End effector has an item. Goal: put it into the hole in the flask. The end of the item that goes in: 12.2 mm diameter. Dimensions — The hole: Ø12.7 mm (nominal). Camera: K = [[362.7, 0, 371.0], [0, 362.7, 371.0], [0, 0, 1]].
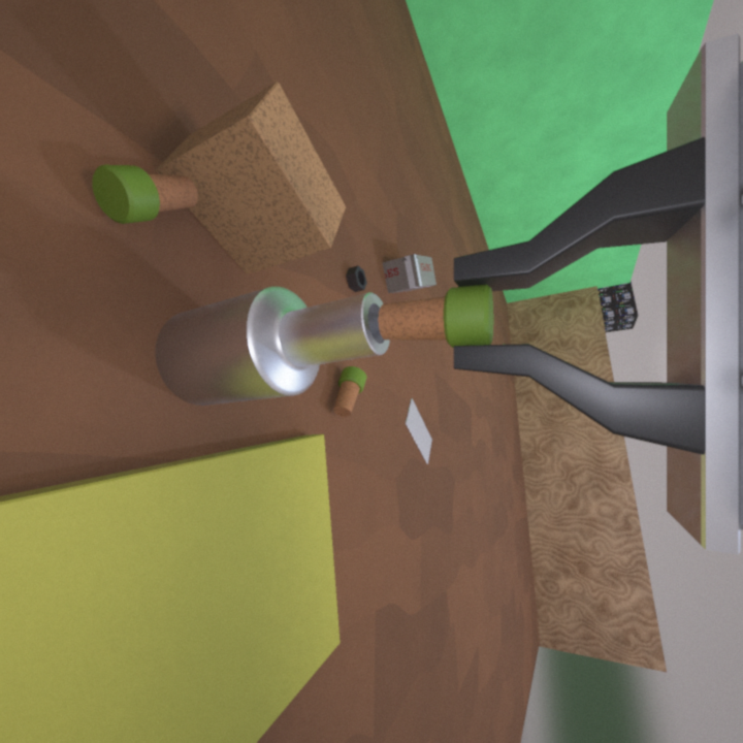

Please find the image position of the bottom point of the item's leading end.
(386,339)
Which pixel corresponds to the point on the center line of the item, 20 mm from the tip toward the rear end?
(450,318)
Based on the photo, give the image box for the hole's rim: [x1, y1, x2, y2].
[368, 303, 386, 343]
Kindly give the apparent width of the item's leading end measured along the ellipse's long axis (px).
36
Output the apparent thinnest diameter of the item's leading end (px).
13
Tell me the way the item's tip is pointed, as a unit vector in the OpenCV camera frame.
[-0.92, 0.00, 0.40]
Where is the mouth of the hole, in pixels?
(377,323)
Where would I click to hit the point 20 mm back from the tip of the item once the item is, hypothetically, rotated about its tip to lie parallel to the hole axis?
(448,309)
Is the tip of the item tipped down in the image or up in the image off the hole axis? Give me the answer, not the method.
up
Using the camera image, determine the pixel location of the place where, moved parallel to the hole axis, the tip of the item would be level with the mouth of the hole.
(377,323)
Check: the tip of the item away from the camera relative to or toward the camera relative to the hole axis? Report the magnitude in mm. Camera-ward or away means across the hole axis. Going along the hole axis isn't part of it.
0 mm
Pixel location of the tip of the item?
(385,322)
